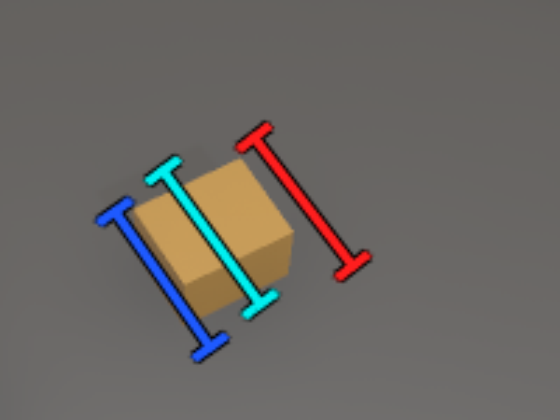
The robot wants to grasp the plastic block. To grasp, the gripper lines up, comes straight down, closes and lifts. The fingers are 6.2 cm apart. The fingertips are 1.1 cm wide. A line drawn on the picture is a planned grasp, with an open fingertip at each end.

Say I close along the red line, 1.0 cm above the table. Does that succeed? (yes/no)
no
